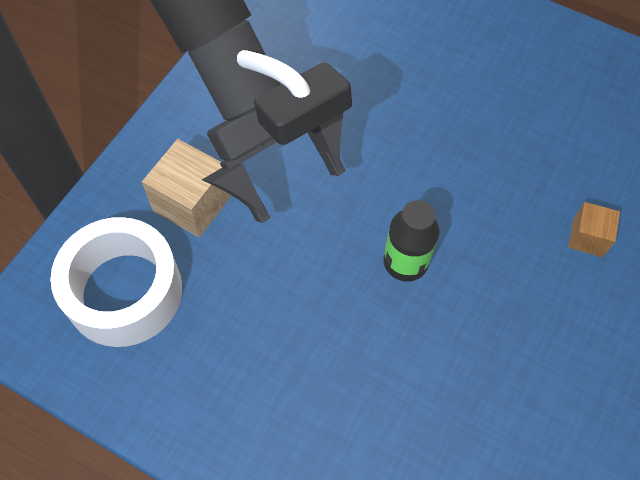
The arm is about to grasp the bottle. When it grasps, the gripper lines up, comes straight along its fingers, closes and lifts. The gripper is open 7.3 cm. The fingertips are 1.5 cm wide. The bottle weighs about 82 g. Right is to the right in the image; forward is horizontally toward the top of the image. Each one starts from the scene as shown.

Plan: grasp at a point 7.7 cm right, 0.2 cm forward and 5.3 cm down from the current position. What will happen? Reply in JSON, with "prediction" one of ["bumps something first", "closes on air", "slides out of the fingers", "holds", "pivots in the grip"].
{"prediction": "closes on air"}

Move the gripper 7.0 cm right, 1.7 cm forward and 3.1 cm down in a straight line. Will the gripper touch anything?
No

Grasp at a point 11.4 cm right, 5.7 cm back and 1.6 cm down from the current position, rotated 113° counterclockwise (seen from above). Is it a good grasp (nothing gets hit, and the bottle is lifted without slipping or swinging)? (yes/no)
no

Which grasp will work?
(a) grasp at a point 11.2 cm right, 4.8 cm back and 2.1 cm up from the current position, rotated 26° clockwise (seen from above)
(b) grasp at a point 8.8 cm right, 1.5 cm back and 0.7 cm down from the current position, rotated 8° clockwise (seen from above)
(a)

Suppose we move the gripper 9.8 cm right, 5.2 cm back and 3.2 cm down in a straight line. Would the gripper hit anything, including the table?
Yes

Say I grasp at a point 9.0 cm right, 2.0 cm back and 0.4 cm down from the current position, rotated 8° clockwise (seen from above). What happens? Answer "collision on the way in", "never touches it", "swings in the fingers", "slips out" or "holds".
slips out
